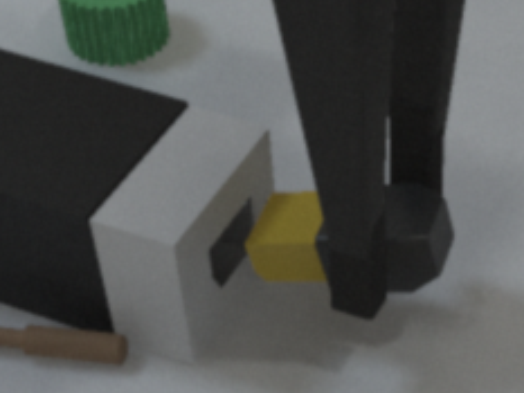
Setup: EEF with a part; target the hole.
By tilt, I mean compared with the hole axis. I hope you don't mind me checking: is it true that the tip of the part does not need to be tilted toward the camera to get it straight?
No
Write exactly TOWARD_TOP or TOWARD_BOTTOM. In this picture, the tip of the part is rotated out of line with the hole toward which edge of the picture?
TOWARD_BOTTOM
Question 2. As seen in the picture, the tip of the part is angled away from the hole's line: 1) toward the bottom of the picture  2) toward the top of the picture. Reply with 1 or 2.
1
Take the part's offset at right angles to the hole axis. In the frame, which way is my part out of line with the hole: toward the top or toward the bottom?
top
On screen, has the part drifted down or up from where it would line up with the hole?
Up
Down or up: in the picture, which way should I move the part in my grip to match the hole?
down
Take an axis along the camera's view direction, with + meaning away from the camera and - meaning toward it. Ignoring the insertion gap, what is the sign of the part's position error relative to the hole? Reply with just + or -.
+
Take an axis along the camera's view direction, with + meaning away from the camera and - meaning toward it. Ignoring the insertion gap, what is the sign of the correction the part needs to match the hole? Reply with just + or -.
-
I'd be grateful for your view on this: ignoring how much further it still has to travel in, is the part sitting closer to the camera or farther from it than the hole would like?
farther
